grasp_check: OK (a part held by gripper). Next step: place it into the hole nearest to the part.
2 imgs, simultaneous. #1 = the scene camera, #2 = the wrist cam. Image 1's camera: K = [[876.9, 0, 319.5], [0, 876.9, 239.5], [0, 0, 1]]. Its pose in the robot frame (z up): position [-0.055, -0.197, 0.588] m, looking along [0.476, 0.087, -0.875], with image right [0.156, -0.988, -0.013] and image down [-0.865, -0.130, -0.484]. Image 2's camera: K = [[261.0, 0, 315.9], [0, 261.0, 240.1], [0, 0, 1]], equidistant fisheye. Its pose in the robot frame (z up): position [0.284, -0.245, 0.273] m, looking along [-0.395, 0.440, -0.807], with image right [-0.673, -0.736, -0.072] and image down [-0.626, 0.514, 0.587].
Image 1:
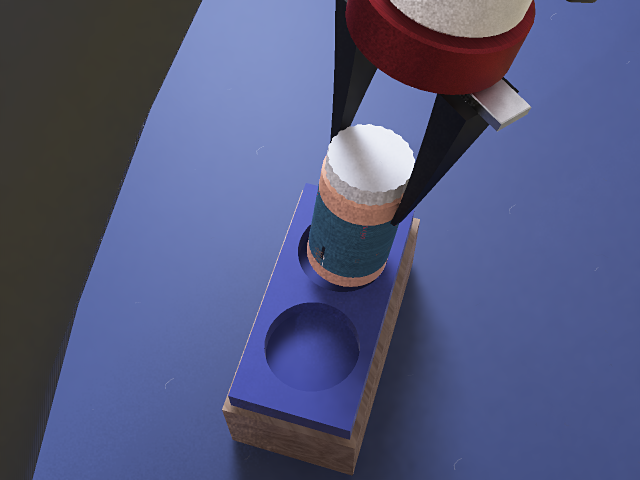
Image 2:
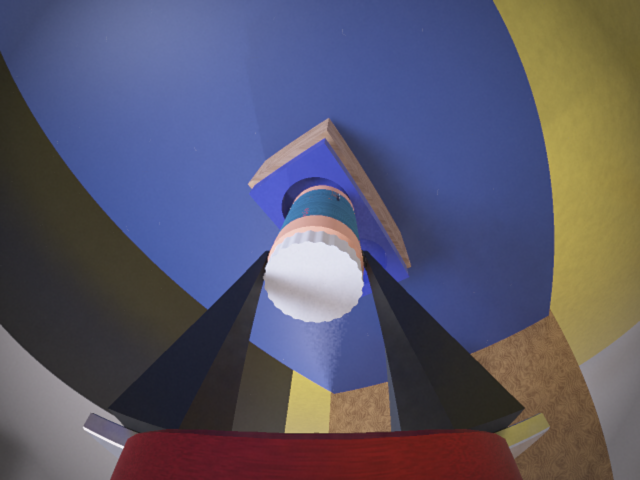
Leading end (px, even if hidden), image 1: (346, 254)
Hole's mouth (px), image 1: (343, 251)
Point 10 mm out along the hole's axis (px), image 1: (343, 243)
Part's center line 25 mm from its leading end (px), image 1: (352, 231)
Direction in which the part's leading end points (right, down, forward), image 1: [-0.12, 0.57, 0.81]
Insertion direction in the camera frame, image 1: [0.01, 0.48, 0.88]
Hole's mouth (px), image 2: (316, 209)
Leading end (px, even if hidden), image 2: (322, 215)
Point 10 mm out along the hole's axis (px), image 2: (315, 215)
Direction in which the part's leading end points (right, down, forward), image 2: [0.07, -0.44, 0.89]
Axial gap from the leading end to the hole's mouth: 6.3 mm
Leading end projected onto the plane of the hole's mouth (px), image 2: (323, 211)
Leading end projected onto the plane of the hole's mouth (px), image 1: (346, 258)
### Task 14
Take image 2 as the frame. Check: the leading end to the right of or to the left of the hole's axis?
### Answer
Right
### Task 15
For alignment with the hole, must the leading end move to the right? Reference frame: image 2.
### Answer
No
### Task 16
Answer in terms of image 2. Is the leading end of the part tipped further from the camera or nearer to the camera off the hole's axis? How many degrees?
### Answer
10° further
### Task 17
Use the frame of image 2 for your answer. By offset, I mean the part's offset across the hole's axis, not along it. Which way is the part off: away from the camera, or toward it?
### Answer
away
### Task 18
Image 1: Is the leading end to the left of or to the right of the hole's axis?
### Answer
Right
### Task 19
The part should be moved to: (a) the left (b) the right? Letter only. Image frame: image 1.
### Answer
a
